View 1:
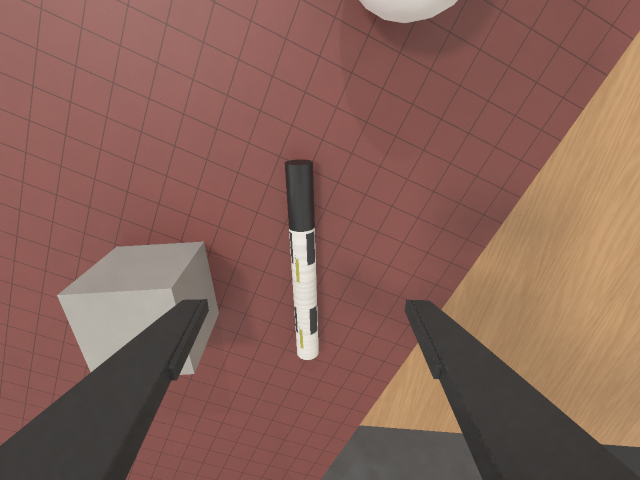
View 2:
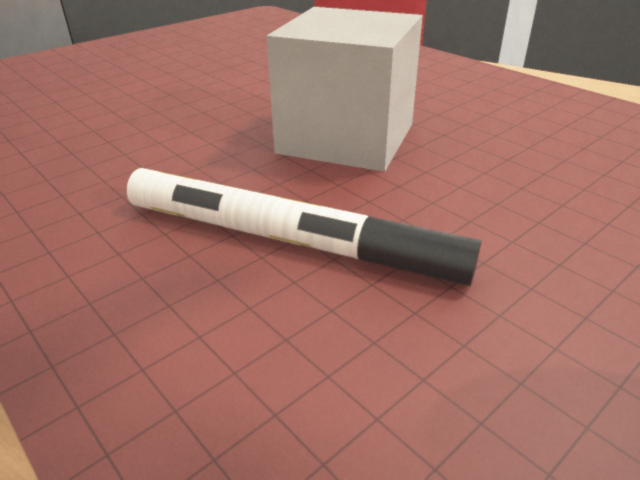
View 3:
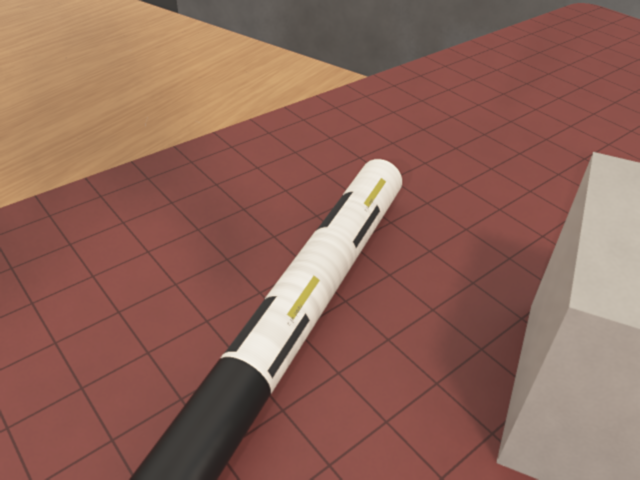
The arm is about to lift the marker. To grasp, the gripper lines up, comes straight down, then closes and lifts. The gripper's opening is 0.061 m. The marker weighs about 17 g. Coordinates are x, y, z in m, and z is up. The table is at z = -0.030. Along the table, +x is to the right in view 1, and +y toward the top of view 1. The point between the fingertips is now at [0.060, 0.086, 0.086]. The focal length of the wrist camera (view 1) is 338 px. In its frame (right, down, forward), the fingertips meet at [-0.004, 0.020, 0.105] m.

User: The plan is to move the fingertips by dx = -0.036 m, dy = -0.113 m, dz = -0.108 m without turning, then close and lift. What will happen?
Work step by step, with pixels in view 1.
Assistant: Open fingertips: [219, 348] and [303, 348]
Their height above the table: 0.008 m
Way in: a finger hits the marker at [307, 354].
Answer: A finger hits the marker on the way in.

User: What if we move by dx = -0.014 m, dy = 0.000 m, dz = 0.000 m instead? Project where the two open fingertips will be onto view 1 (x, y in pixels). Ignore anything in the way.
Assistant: [162, 305] and [360, 305]

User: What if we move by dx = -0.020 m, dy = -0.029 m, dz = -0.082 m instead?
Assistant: [219, 262] and [328, 263]

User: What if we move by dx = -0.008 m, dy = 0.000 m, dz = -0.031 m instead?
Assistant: [209, 258] and [364, 259]

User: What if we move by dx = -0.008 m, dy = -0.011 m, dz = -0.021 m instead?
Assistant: [207, 296] and [368, 296]

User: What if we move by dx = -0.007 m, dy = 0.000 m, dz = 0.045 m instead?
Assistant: [101, 446] and [427, 442]

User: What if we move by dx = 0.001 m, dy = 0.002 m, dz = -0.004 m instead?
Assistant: [214, 291] and [405, 292]

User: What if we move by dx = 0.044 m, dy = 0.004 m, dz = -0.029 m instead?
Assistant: [342, 250] and [498, 251]
